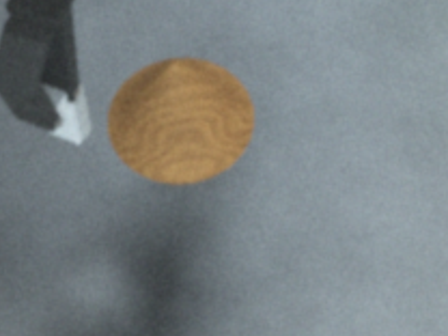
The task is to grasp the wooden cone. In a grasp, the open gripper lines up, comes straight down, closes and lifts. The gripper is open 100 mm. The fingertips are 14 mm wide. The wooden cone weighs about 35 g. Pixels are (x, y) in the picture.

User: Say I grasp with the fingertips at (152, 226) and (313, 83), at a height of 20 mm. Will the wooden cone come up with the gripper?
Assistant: No
